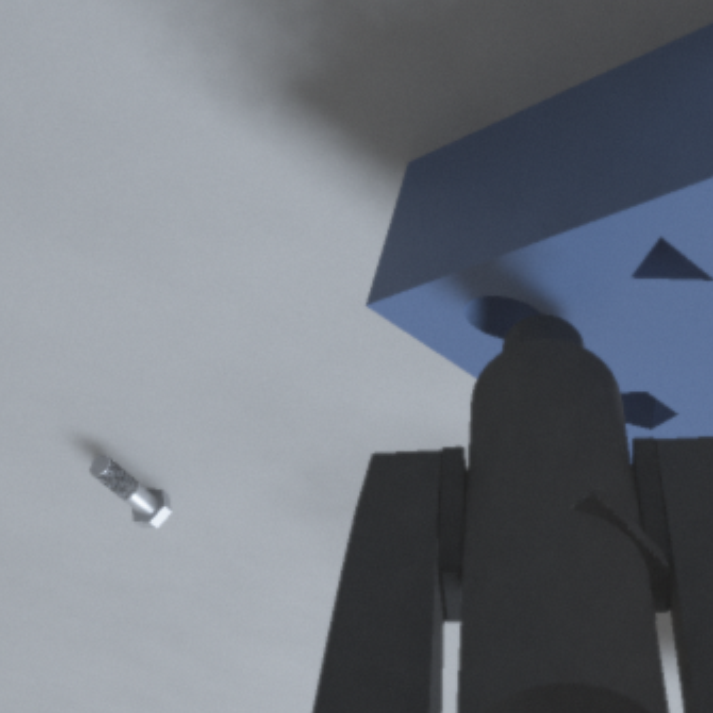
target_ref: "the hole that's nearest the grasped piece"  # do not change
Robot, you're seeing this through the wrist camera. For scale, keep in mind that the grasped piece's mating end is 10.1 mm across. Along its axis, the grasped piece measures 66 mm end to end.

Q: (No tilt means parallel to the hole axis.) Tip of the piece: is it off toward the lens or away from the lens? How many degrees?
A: Away from the lens, 34°
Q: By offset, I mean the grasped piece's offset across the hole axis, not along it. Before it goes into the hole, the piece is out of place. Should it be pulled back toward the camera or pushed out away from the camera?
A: Pushed out
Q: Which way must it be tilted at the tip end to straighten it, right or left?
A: right
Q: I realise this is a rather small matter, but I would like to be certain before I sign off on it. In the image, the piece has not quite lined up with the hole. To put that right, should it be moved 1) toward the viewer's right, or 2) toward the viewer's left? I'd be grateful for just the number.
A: 2
